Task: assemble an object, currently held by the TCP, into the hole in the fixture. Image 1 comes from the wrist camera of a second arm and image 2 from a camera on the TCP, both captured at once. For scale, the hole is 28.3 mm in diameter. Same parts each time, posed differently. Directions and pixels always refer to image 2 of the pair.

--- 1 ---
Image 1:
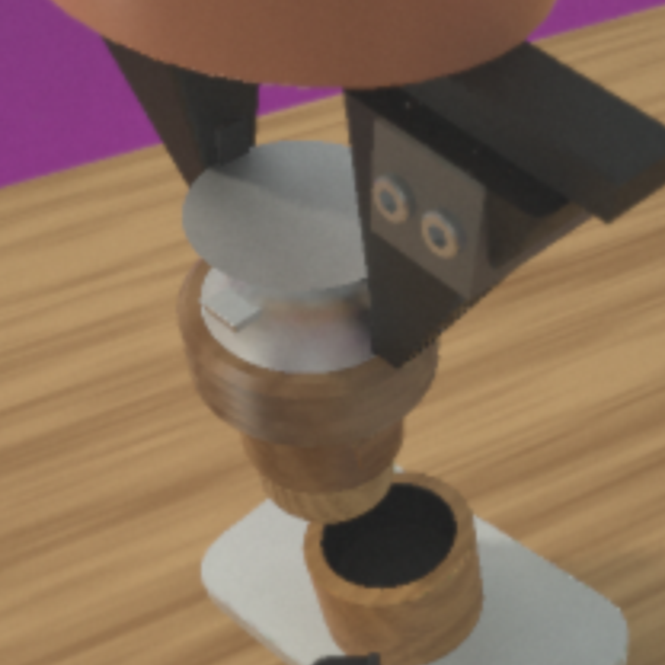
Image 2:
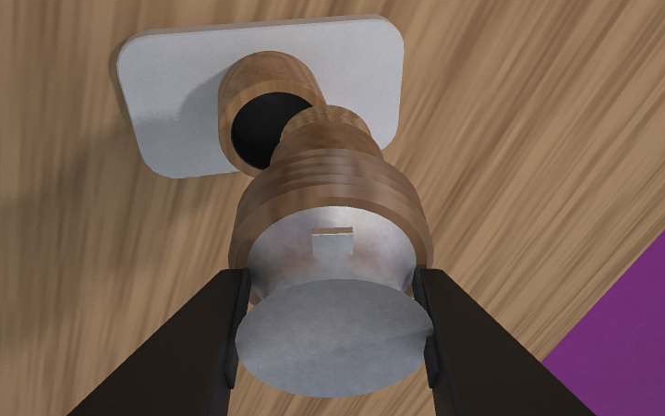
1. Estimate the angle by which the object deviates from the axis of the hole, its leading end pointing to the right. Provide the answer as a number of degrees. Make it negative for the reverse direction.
+10

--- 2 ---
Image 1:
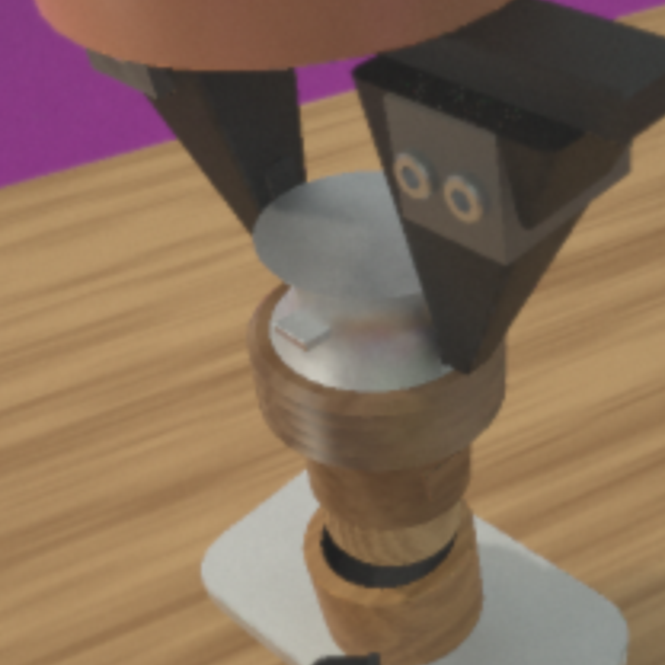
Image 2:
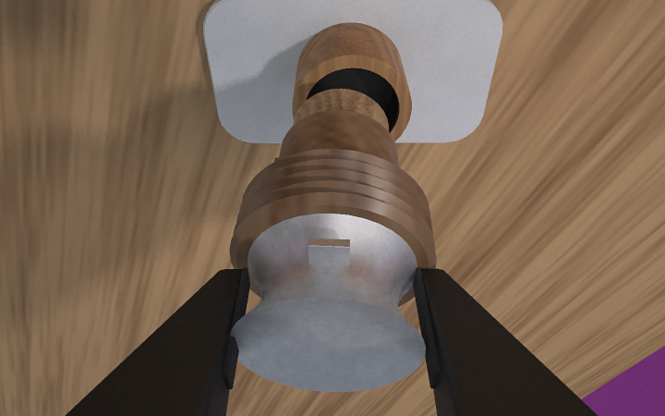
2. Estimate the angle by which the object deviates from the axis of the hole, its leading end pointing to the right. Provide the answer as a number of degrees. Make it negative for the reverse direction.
+3

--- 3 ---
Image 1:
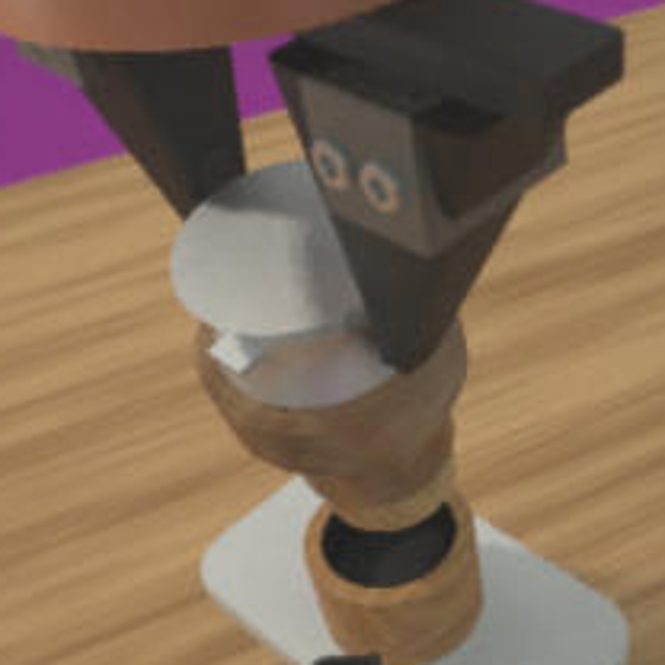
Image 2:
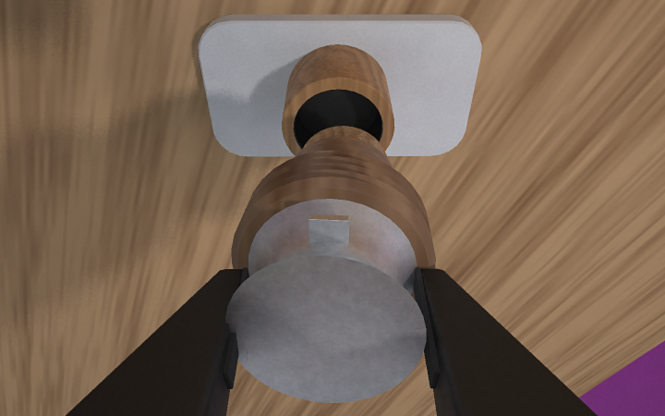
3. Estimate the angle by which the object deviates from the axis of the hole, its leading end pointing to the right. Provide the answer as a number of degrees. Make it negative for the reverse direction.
+4

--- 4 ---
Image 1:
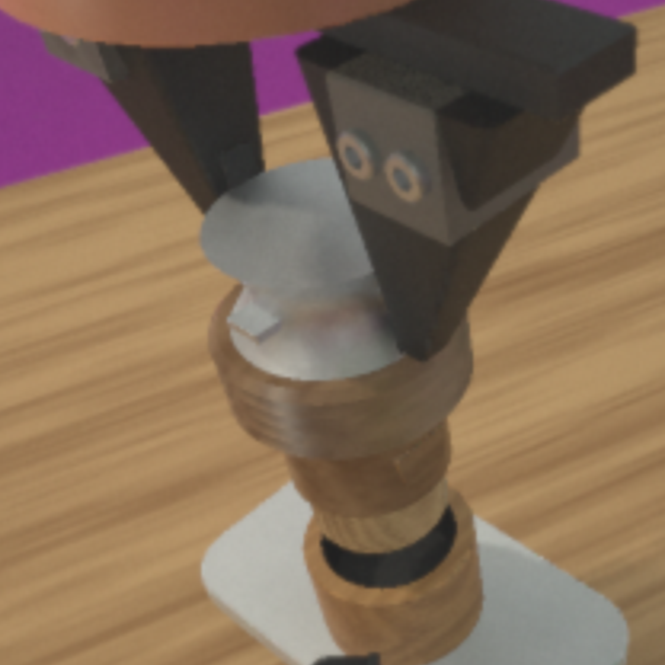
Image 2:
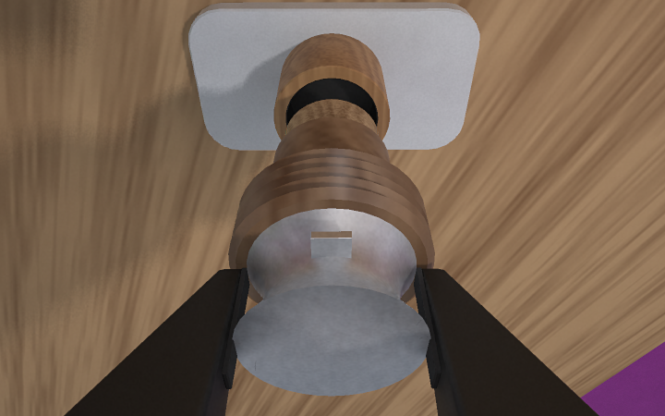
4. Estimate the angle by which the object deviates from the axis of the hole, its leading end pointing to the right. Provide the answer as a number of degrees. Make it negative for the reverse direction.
0
